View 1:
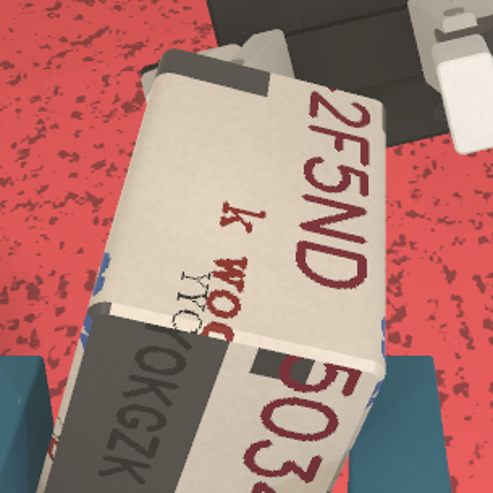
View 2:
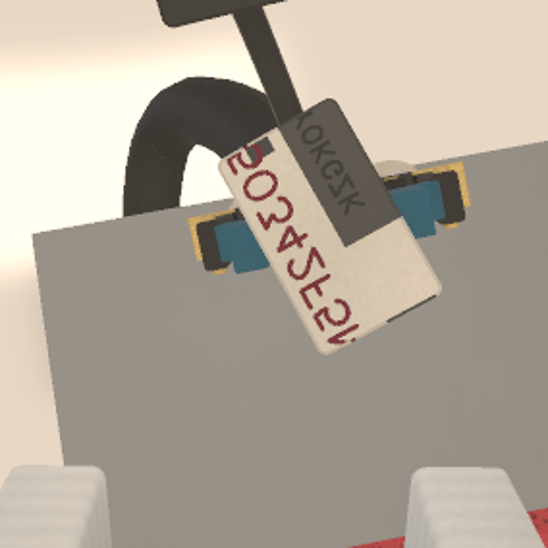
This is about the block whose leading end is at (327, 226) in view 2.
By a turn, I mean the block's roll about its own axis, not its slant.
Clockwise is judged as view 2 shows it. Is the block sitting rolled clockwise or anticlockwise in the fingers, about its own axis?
anticlockwise
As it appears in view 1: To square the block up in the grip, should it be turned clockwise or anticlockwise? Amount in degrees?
17.9° anticlockwise
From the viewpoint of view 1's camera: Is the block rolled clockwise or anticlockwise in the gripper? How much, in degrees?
17.9° clockwise
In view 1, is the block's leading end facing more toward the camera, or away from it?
away
